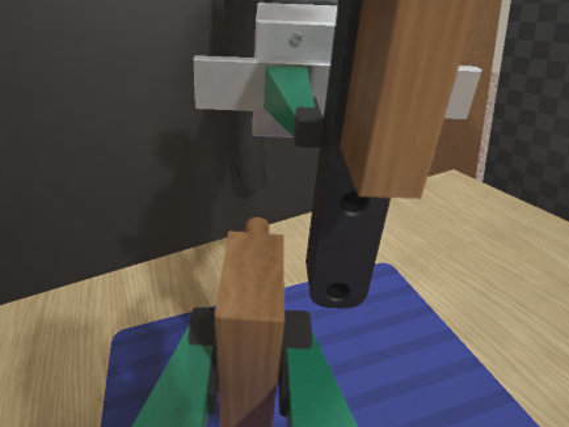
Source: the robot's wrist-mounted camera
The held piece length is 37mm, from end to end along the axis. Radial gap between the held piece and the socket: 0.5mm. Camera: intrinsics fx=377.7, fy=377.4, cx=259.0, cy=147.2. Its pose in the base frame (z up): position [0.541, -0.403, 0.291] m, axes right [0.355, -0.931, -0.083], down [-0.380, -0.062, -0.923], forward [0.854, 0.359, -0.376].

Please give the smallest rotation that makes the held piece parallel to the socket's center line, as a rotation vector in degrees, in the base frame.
[-1, 3, 2]
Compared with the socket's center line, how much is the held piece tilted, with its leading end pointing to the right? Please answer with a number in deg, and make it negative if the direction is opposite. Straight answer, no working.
3
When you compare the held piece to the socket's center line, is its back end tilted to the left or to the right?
left
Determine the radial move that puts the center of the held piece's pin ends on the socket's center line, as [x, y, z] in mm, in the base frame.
[10.0, -28.4, 0.6]
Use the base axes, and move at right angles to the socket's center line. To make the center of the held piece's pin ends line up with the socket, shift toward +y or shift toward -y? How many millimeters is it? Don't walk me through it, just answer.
-y, 28 mm
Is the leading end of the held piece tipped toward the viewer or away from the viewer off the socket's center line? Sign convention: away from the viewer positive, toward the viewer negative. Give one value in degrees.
-4
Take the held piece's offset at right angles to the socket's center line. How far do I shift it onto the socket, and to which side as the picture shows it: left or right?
30 mm to the right
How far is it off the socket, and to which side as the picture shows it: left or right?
30 mm to the left
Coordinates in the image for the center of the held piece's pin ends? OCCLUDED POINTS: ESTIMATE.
(255, 269)
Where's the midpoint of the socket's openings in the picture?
(345, 251)
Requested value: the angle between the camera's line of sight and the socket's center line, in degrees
44 deg
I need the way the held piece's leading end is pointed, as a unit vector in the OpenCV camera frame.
[0.05, -0.52, 0.85]
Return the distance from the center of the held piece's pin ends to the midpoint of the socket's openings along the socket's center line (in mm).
5 mm
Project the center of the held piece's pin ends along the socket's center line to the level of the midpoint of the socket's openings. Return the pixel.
(256, 257)
